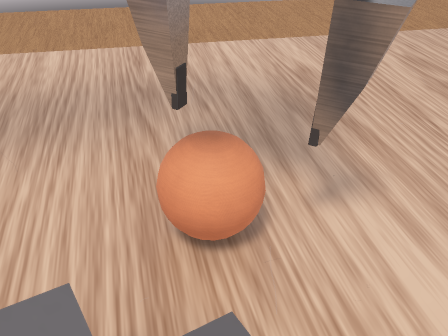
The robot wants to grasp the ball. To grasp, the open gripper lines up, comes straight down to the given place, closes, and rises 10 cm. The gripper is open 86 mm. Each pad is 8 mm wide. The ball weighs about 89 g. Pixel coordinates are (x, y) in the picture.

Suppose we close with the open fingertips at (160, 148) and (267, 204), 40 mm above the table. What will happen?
It's held firmly, and lifts cleanly.
